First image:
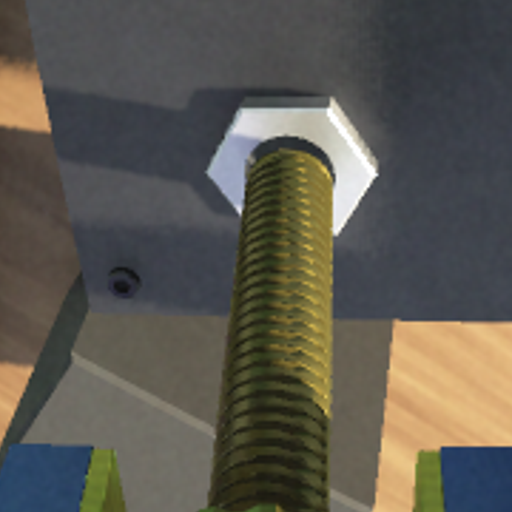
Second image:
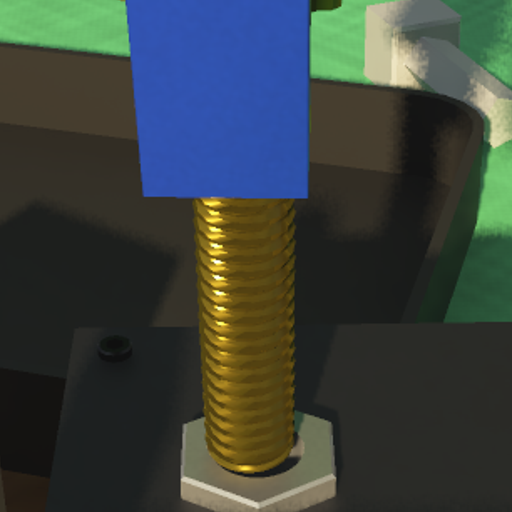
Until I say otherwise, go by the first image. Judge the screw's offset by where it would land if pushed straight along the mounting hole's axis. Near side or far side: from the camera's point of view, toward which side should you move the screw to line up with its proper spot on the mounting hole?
Near side
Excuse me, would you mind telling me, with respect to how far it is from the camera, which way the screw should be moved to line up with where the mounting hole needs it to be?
Nearer the camera
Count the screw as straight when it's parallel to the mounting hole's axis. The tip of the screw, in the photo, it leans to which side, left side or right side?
left
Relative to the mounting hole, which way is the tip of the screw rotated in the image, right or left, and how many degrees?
Left, 5.6 degrees
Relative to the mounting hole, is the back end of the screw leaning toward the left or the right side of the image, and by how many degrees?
Toward the right side, 5.6 degrees
